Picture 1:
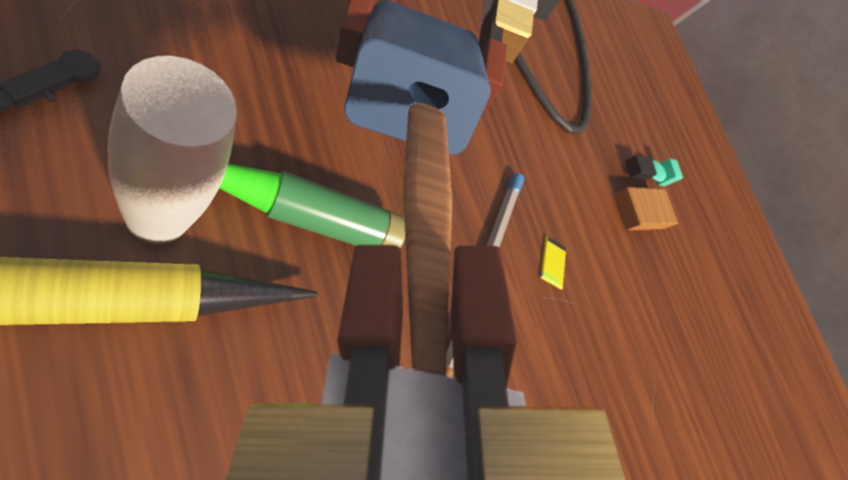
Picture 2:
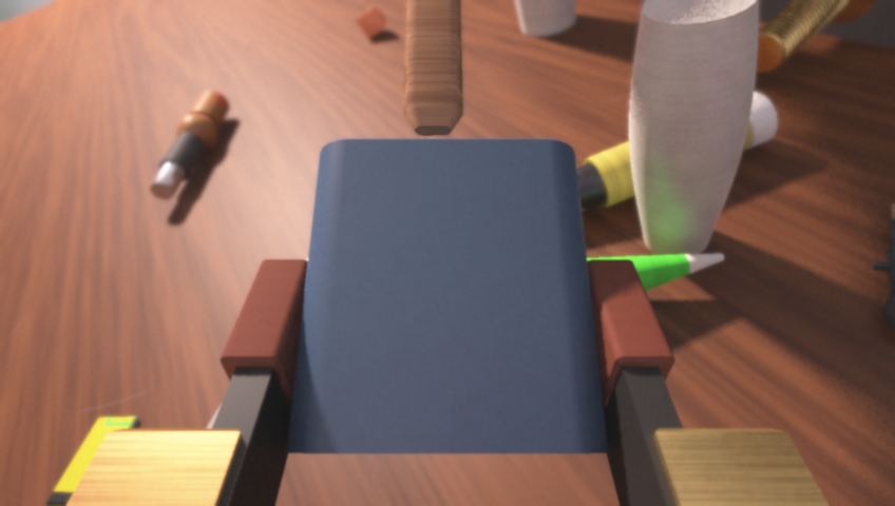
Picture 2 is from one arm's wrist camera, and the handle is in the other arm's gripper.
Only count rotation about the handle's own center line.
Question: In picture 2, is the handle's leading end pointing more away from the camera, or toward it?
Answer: toward

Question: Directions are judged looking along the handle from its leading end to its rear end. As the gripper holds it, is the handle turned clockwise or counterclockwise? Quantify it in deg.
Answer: 19.3° counterclockwise
